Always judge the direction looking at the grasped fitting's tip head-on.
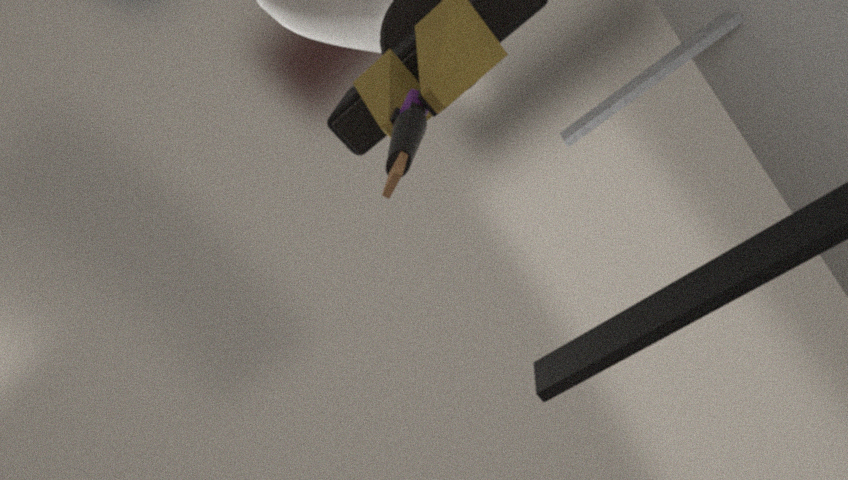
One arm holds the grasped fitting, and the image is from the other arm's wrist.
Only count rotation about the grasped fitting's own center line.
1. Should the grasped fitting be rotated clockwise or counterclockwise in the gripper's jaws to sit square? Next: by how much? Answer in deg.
22° clockwise

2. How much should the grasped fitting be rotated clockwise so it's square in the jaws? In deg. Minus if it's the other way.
22
